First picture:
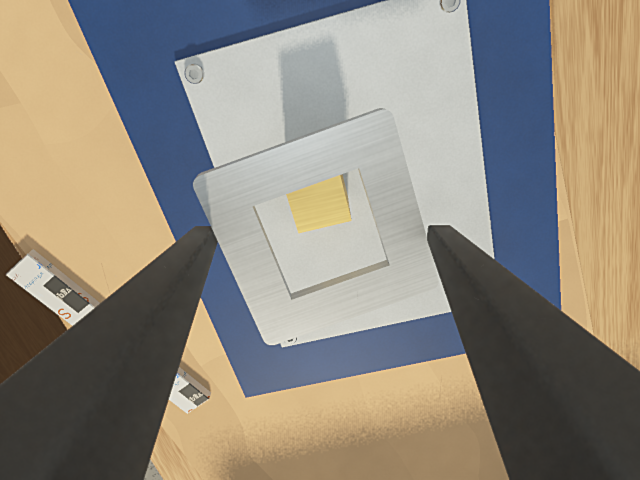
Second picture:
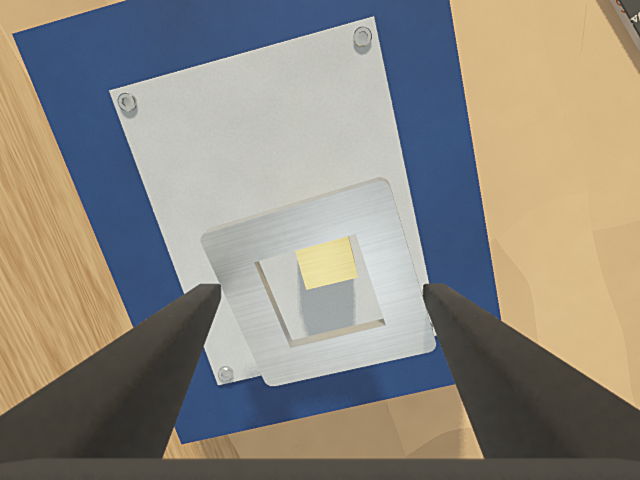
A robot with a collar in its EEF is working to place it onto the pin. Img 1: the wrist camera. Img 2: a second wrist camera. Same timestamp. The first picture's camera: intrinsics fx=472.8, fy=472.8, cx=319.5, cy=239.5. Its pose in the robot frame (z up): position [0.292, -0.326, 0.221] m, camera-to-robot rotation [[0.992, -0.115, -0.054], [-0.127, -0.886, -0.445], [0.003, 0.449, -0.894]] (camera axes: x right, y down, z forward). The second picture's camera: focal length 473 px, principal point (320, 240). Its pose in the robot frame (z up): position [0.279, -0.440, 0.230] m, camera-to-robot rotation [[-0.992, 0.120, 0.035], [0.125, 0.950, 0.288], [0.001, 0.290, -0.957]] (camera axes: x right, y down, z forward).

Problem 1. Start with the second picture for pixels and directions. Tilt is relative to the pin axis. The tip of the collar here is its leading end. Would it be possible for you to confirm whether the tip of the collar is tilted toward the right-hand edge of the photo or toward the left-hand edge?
It is tilted toward the right-hand edge.

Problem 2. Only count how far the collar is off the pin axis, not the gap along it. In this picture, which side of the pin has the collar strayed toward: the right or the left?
It has strayed toward the left.

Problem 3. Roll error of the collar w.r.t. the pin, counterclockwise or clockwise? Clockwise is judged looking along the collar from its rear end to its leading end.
Counterclockwise

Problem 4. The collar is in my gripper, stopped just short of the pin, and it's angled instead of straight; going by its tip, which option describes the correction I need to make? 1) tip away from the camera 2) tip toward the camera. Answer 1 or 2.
1

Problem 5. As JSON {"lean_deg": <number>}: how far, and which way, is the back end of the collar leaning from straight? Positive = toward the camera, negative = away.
{"lean_deg": -5.7}

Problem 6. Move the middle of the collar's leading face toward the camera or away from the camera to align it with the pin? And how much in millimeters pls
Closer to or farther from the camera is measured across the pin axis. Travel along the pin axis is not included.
Toward, 0.6 mm

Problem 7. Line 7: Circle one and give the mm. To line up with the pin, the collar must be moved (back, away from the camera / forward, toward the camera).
Forward, toward the camera, 0.6 mm

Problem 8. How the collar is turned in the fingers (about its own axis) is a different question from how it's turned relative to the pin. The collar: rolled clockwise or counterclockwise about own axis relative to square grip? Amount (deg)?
Counterclockwise, 18.8°

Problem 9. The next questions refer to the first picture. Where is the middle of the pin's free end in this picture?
(317, 202)

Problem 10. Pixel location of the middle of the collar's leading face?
(322, 231)

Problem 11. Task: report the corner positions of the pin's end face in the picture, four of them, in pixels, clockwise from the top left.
(282, 183), (338, 169), (351, 220), (298, 233)

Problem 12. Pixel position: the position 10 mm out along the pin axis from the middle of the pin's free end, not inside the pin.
(317, 214)

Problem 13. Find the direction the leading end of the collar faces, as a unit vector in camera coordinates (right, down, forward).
[-0.09, -0.35, 0.93]

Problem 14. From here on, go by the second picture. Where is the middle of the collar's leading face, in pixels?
(322, 287)

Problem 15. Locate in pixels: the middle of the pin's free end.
(325, 259)

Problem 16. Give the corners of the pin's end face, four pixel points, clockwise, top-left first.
(292, 240), (345, 227), (358, 277), (306, 289)

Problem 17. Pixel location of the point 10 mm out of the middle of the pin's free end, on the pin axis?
(325, 268)

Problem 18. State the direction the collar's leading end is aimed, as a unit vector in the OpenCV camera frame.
[0.09, -0.38, 0.92]

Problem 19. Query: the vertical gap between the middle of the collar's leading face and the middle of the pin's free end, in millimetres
24.4 mm

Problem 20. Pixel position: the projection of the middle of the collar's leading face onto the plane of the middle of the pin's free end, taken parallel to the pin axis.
(321, 260)

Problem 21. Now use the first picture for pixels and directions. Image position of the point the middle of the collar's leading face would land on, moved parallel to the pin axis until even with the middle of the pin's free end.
(321, 200)
